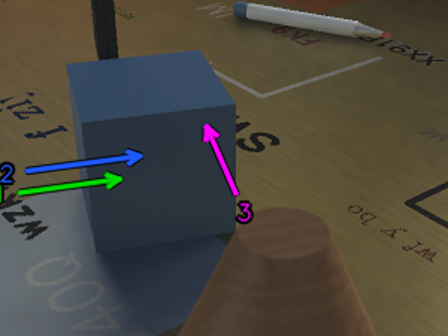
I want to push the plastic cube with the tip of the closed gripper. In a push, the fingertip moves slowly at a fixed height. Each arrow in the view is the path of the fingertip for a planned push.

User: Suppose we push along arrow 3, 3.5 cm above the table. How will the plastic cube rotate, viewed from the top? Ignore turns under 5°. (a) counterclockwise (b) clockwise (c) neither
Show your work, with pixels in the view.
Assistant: The push goes from [235, 193] to [206, 126].
In the view, it goes mostly up.
The center of mass is at [150, 147]. Projected to the push's height, it's at [148, 112].
The push's line passes right of the center of mass.
Pushing up, right of the center of mass, turns it counterclockwise.
Answer: a
